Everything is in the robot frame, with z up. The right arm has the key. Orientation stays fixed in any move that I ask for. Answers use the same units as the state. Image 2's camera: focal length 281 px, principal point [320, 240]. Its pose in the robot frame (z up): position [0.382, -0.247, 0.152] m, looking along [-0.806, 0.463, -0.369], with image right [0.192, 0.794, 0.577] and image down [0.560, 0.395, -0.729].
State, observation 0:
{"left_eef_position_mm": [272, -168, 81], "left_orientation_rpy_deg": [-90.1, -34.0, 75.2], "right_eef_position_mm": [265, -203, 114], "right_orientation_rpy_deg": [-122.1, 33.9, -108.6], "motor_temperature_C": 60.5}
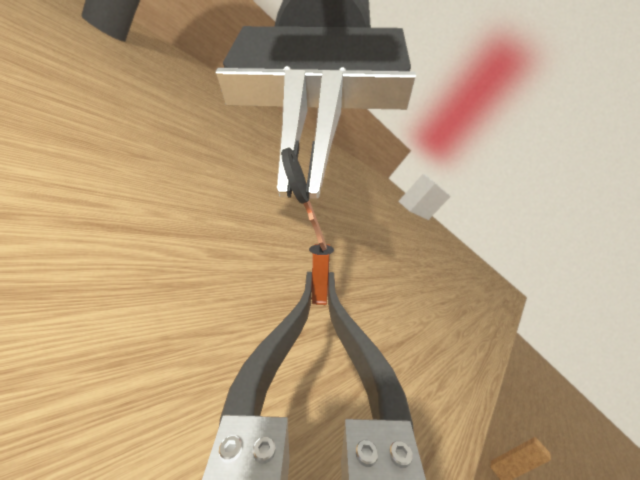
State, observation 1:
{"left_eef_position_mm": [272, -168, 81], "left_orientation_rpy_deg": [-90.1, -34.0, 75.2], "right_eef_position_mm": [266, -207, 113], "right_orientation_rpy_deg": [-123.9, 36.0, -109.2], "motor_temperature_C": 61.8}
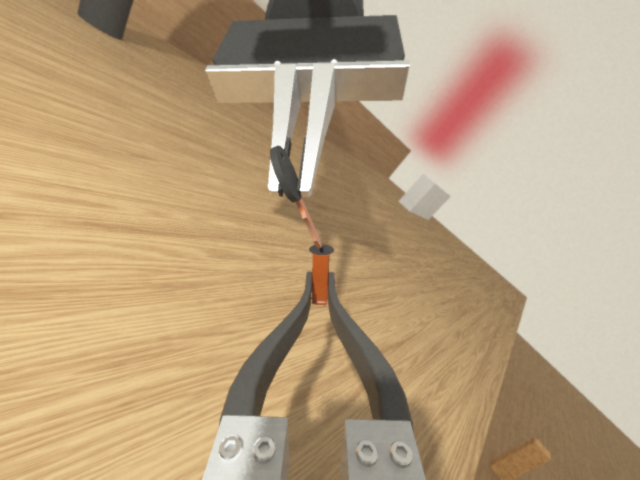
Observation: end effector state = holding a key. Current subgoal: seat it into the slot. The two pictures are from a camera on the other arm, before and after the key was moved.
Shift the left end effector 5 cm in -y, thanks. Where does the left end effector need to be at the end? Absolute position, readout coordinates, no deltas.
[272, -218, 81]
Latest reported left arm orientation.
[-90.1, -34.0, 75.2]
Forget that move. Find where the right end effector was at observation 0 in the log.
[265, -203, 114]
